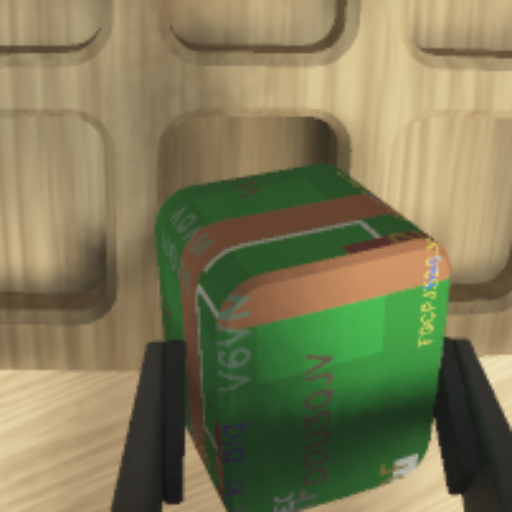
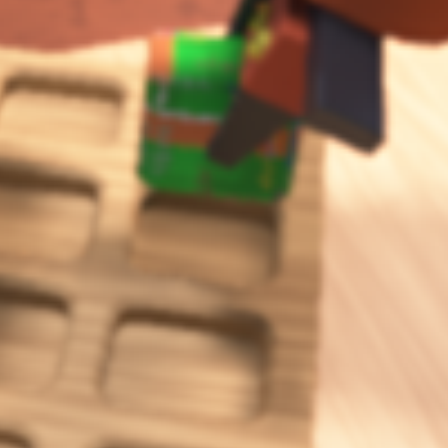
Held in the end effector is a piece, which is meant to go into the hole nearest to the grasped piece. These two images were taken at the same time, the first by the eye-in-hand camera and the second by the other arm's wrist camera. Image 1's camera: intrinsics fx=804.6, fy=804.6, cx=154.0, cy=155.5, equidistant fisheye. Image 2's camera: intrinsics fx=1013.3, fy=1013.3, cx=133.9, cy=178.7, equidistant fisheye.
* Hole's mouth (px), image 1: [252, 222]
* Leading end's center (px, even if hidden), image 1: [257, 289]
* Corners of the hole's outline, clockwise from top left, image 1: [168, 119], [343, 119], [326, 312], [167, 316]
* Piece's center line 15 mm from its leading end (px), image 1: [297, 341]
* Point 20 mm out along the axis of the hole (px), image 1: [268, 271]
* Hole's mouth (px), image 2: [205, 231]
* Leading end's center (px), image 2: [212, 165]
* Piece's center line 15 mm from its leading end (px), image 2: [220, 111]
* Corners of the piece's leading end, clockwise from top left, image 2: [142, 130], [280, 145], [288, 203], [136, 187]
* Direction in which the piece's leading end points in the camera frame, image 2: [-0.09, 0.85, 0.52]
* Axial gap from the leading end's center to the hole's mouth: 2.70 cm
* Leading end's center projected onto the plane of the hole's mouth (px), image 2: [202, 238]
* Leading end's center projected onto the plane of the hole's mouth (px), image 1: [237, 219]
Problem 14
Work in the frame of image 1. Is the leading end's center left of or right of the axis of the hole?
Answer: Left
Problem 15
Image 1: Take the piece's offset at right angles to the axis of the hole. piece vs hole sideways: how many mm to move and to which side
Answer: 2.5 mm, right
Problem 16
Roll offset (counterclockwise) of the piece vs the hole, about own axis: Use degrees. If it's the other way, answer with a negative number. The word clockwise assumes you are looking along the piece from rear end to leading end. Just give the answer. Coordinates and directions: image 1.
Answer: 4.6
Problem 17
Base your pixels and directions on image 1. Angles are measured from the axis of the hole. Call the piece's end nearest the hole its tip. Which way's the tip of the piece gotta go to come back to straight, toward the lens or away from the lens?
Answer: Away
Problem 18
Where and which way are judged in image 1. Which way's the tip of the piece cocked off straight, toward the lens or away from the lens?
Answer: Toward
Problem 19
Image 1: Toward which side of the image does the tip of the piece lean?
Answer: Left
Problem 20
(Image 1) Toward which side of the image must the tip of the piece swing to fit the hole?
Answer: Right
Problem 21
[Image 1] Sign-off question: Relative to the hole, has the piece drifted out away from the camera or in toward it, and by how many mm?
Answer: In toward the camera, 1.3 mm
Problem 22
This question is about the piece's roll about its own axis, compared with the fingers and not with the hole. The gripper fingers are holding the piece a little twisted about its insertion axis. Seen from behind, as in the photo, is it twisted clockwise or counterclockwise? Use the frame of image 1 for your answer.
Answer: Counterclockwise
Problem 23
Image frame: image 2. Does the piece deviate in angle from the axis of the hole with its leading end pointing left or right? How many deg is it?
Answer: 1.0° left
